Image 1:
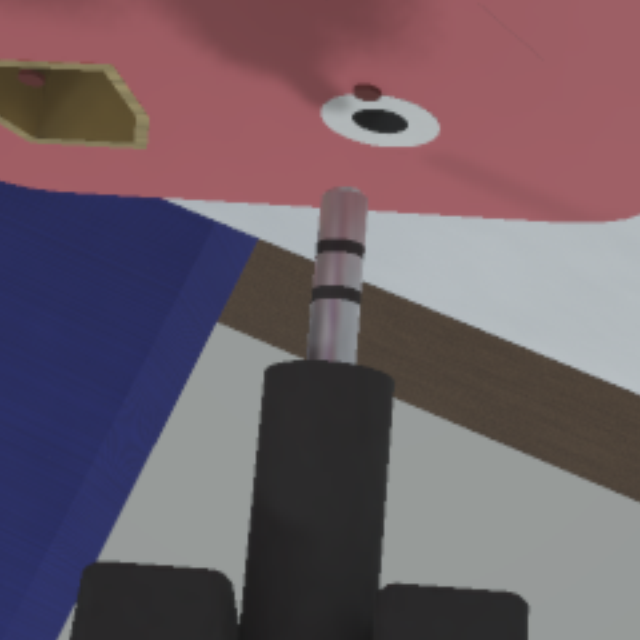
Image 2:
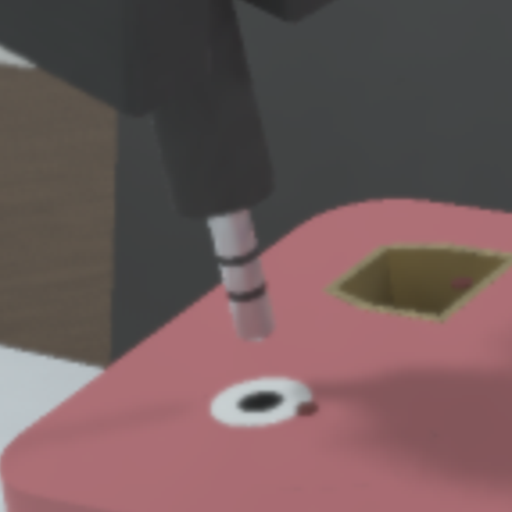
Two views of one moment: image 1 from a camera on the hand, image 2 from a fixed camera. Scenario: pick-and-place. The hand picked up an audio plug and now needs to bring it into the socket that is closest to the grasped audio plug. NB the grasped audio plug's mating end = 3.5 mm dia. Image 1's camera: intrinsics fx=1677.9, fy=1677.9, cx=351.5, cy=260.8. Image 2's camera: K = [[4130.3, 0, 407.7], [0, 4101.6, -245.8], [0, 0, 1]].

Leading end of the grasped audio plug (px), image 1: x=345, y=192
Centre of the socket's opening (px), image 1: x=380, y=120
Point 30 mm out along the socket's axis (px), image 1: x=316, y=520
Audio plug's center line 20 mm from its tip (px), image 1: x=322, y=461
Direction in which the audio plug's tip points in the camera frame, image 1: [0.08, -0.95, 0.31]
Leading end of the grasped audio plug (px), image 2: x=257, y=334
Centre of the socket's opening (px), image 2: x=260, y=402
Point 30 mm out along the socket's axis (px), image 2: x=212, y=88
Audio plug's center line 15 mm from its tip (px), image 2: x=221, y=183
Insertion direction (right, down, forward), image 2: [0.13, 0.94, 0.31]
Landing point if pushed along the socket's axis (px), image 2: x=266, y=391
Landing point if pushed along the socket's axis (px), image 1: x=356, y=124
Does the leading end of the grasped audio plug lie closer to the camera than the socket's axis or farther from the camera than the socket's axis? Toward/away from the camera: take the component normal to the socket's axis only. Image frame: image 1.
Farther
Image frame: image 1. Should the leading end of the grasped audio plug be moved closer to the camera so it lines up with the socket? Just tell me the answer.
Yes
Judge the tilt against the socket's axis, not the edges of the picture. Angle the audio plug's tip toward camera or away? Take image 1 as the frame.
away
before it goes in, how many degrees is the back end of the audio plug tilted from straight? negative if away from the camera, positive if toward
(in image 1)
-2°
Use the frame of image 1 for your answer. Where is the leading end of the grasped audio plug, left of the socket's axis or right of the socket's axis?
Left
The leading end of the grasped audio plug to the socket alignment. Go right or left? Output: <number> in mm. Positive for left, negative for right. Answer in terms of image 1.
-1.7
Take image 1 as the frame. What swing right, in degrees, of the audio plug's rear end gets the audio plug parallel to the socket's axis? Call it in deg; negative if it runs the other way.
-4
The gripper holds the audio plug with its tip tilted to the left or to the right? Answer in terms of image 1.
The tip is tilted to the left.
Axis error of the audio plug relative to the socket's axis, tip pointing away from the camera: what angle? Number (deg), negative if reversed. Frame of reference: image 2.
1
